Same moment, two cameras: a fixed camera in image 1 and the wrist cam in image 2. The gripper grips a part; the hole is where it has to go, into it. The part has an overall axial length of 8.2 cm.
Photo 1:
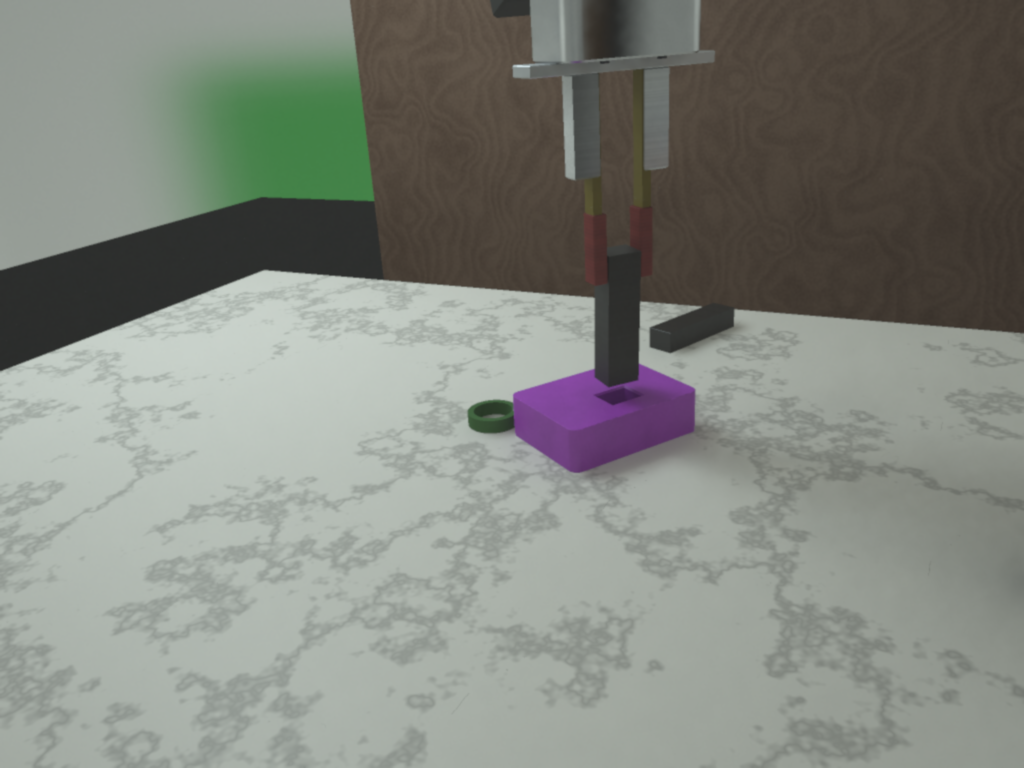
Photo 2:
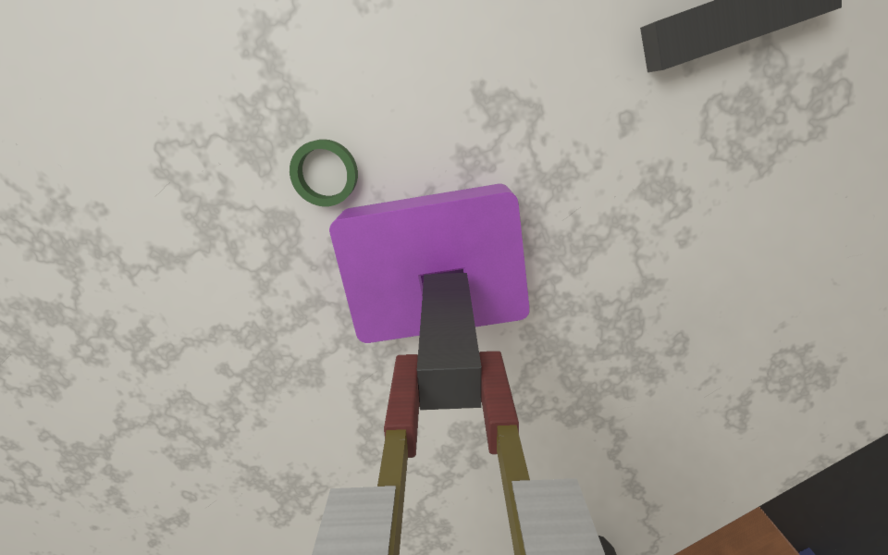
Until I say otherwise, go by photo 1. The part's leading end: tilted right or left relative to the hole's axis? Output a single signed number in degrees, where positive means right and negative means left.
-1
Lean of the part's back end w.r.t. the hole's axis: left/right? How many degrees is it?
right, 1°
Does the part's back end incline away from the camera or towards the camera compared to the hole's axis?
towards
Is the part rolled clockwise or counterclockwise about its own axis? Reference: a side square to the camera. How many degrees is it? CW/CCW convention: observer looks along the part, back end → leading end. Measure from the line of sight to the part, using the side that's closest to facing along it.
counterclockwise, 31°
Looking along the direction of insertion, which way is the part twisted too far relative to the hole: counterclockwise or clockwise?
clockwise
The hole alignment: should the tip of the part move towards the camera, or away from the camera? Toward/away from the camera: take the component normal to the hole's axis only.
towards
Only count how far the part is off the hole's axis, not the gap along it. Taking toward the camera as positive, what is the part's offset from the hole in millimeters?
-4 mm
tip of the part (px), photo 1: (616, 379)
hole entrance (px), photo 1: (618, 394)
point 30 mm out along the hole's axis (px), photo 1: (618, 349)
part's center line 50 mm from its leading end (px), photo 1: (617, 302)
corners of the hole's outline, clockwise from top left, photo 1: (595, 395), (624, 386), (642, 394), (613, 404)
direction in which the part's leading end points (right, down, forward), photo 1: [0.04, 0.91, 0.42]
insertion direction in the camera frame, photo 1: [0.06, 0.92, 0.38]
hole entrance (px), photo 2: (444, 288)
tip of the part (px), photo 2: (446, 288)
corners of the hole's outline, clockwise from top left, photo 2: (420, 276), (463, 269), (468, 301), (426, 307)
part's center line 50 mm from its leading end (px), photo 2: (448, 340)
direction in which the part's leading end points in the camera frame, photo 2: [-0.02, -0.39, 0.92]
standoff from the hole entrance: 9 mm
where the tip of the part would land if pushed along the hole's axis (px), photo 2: (445, 282)
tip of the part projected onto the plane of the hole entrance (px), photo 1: (616, 392)
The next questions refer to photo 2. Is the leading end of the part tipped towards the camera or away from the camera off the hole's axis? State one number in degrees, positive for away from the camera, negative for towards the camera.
-3
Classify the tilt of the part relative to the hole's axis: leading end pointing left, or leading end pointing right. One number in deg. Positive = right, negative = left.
0
